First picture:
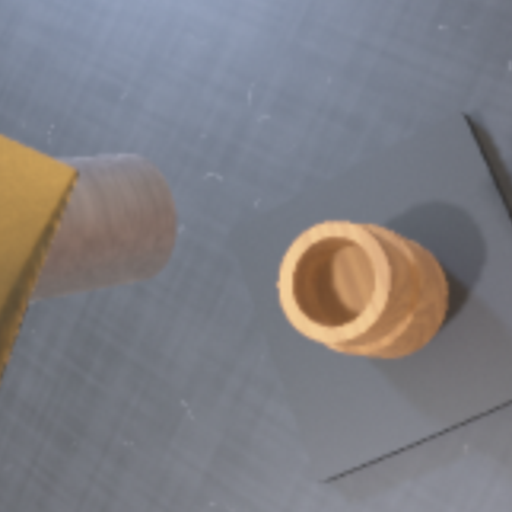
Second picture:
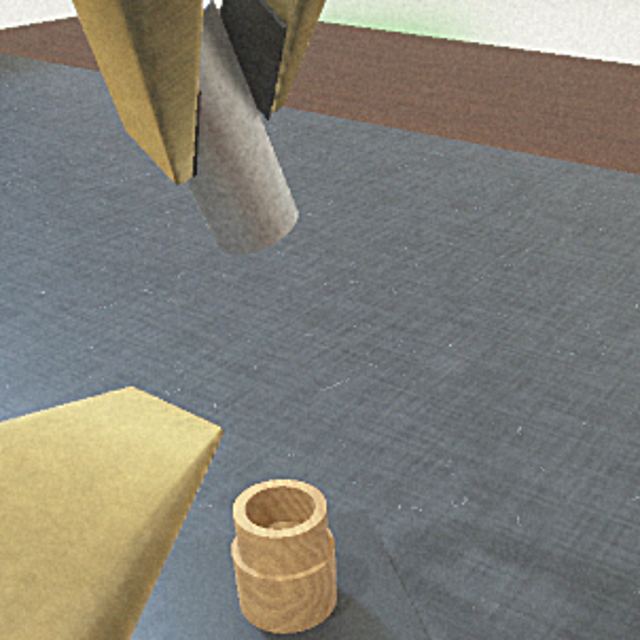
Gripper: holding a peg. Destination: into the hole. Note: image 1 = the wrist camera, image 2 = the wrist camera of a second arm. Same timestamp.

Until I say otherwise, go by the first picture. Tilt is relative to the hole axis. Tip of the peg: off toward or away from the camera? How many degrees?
Toward, 10.7°
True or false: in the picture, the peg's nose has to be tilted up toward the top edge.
False
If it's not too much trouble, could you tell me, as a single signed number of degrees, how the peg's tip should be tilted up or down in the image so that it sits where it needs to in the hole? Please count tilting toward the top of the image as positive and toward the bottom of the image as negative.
-18.3°
